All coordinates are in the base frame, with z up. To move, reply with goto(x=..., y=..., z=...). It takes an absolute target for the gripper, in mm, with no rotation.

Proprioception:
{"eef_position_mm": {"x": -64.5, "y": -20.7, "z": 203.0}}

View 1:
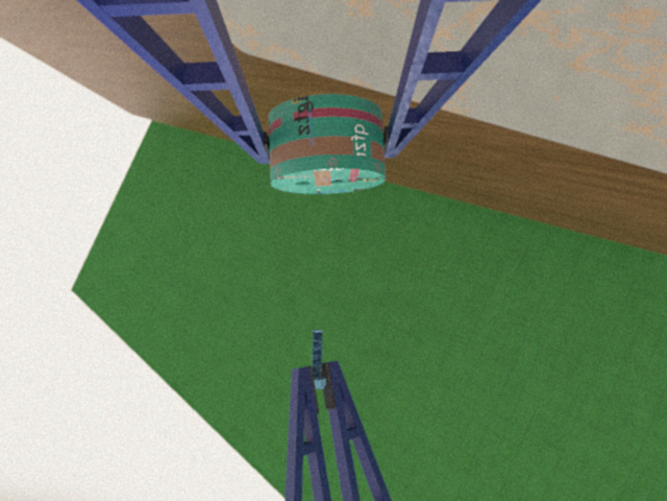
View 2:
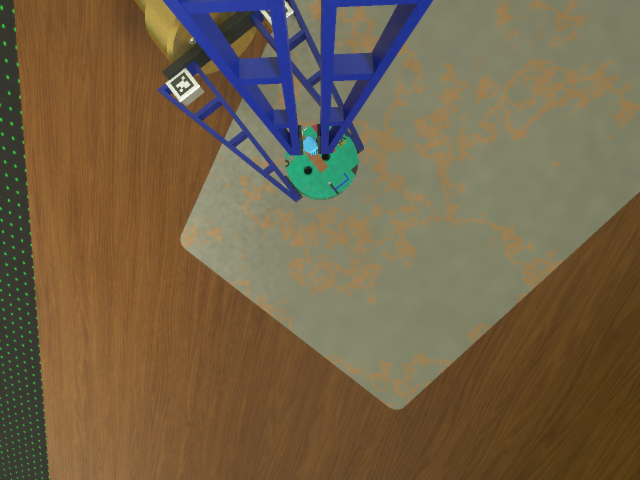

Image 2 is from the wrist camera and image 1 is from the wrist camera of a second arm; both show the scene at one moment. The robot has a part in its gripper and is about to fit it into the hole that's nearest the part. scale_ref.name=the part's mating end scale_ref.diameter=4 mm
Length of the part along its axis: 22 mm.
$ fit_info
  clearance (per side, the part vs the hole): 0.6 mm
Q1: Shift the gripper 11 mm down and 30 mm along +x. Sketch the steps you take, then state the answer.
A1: Now at {"x": -64.5, "y": -20.7, "z": 203.0}
Move by {"x": 30.0, "y": 0.0, "z": -11.0}
x: -64.5 + 30.0 = -34.5
y: -20.7 + 0.0 = -20.7
z: 203.0 - 11.0 = 192.0
Answer: goto(x=-34.5, y=-20.7, z=192.0)
